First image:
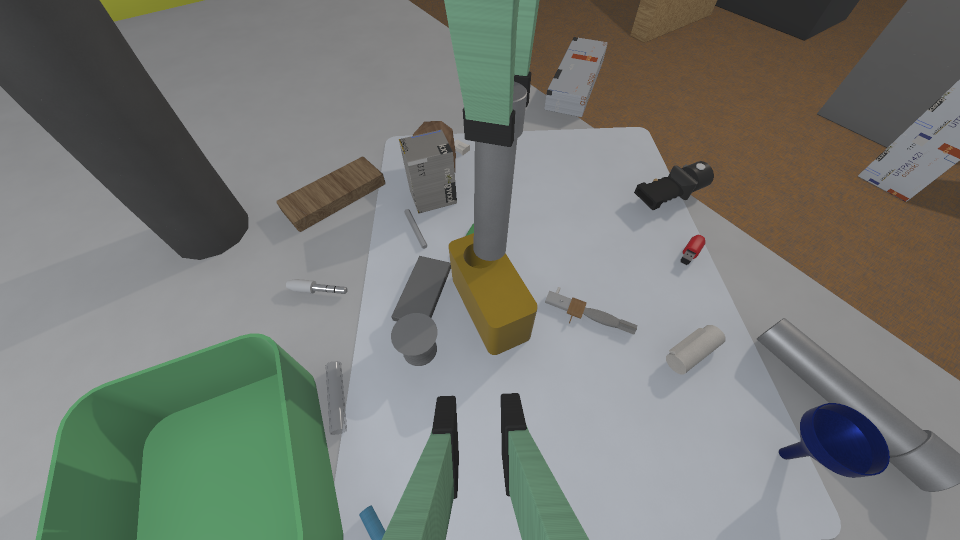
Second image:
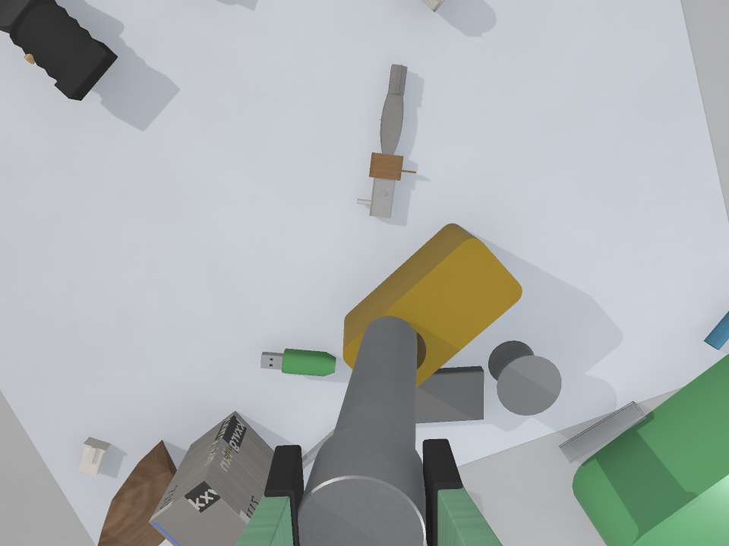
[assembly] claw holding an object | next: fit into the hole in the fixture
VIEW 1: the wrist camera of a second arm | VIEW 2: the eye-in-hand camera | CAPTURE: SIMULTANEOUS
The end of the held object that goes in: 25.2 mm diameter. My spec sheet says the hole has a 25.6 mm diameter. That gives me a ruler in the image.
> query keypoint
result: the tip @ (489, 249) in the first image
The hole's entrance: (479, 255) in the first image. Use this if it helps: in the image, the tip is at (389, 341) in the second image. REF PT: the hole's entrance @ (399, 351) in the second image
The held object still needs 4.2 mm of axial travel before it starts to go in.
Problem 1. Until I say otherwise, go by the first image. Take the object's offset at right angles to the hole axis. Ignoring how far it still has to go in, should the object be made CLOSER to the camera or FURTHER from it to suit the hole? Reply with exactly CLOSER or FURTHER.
CLOSER

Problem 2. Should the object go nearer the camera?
Yes

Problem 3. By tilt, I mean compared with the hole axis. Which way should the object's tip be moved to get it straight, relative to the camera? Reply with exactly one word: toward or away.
away

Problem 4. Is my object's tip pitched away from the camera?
No.

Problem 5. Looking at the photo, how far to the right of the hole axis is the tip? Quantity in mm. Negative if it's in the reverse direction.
8

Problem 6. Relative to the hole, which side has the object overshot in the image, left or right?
Right

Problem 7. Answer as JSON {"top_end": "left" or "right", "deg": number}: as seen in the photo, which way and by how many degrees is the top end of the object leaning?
{"top_end": "right", "deg": 2}

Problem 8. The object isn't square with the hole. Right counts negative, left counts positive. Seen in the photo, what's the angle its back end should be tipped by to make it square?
2°

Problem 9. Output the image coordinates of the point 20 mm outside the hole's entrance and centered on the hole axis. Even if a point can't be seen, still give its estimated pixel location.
(479, 238)

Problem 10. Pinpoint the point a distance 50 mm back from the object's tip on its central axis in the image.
(492, 196)

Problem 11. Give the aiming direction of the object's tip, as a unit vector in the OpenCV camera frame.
[-0.02, 0.67, 0.74]

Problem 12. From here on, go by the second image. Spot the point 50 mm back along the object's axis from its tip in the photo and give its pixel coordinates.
(381, 392)

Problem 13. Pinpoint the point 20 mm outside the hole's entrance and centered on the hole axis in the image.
(403, 369)

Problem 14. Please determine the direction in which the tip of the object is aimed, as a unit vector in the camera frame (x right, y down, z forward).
[0.11, -0.24, 0.96]

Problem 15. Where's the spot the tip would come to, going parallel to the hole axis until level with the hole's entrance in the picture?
(389, 338)

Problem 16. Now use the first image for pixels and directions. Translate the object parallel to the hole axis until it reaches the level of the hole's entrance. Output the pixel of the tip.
(489, 252)

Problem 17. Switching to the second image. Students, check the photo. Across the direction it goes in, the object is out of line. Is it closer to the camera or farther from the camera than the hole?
Closer

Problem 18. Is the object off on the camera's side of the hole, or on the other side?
the camera's side
